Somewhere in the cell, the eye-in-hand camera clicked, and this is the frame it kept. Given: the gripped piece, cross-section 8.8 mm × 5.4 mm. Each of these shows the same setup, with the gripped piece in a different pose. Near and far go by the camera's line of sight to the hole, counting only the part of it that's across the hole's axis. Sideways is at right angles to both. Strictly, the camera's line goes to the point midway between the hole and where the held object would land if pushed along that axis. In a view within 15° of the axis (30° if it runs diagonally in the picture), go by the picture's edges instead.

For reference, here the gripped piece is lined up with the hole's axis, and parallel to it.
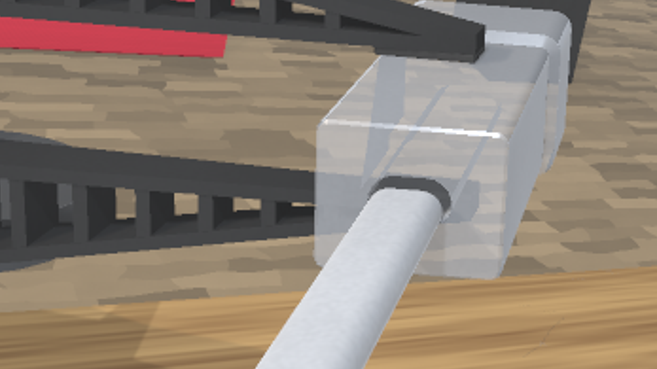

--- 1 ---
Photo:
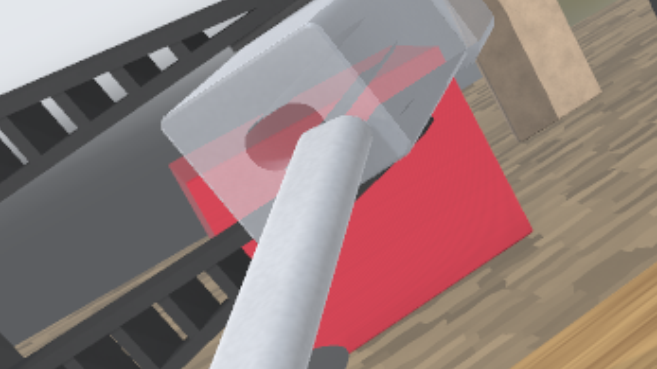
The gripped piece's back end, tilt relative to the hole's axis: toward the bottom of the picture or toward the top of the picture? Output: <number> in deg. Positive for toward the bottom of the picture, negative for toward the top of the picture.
9
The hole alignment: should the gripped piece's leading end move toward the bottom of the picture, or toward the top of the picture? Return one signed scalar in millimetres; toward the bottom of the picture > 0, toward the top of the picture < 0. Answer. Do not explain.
0
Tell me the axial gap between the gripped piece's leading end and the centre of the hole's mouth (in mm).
1 mm
